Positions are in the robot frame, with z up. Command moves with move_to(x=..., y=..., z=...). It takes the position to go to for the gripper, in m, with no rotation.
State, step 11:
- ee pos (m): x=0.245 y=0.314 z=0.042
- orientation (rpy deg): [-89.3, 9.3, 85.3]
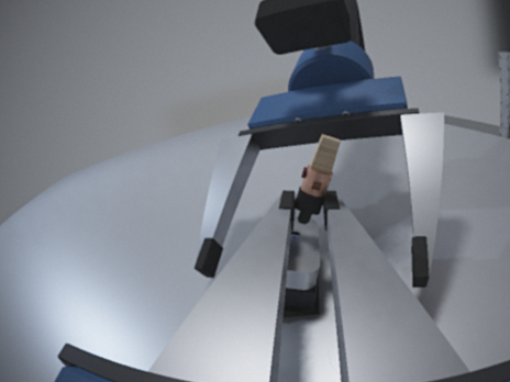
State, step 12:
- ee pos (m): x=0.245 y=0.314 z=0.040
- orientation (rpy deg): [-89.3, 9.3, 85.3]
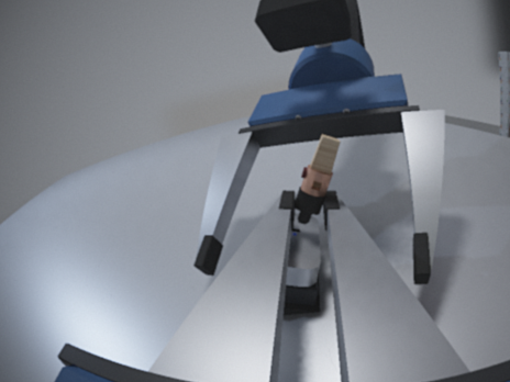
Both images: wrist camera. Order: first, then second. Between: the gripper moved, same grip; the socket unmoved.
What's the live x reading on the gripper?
0.245 m

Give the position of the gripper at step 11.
x=0.245 y=0.314 z=0.042

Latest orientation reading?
[-89.3, 9.3, 85.3]

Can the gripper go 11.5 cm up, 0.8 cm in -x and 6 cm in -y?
move_to(x=0.237, y=0.254, z=0.155)
